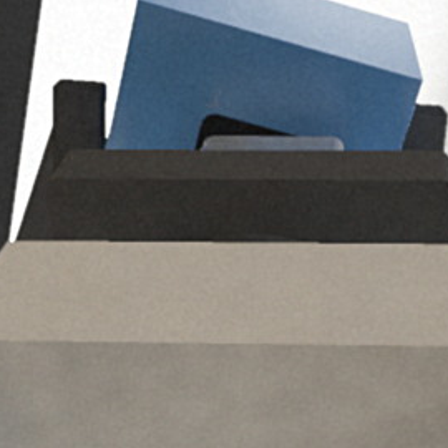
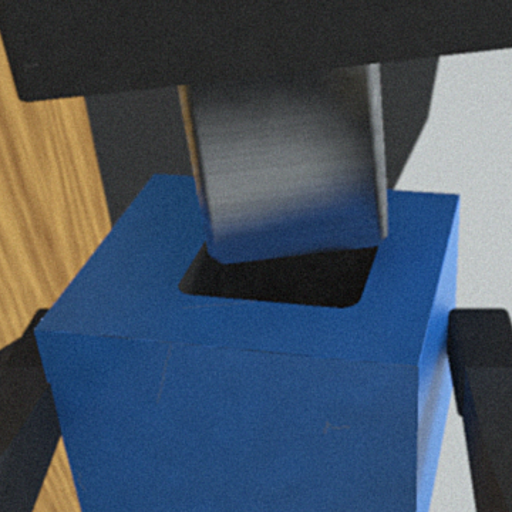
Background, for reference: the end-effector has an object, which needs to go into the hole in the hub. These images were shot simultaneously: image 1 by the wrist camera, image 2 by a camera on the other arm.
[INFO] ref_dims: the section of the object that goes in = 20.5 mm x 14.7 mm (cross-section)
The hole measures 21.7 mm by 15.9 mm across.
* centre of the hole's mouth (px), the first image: (261, 177)
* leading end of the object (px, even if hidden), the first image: (274, 181)
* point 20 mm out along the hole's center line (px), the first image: (254, 230)
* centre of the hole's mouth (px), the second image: (280, 265)
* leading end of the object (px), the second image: (296, 225)
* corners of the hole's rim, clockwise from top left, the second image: (213, 226), (381, 238), (357, 310), (172, 293)
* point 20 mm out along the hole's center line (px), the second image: (268, 106)
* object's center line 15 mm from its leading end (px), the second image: (282, 104)
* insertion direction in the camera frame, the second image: [0.03, 0.80, 0.60]
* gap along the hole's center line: 5 mm
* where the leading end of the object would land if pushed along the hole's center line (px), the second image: (299, 259)
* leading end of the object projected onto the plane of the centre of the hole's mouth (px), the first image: (275, 170)

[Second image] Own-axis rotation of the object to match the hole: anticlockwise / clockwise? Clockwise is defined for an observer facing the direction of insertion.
clockwise

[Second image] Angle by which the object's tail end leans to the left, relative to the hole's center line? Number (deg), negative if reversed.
2.8

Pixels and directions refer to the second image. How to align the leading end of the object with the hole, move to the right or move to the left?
left

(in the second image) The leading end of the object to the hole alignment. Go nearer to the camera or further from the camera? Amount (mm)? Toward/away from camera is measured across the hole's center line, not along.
nearer, 1 mm

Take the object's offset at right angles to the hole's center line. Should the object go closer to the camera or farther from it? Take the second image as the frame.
Closer

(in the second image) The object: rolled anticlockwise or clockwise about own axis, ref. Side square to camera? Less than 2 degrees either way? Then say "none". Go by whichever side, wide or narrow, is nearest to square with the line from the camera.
none

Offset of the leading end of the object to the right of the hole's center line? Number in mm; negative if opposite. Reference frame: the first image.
2

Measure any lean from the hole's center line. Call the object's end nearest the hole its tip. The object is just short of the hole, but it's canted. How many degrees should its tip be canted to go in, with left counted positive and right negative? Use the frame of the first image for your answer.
+2.8°
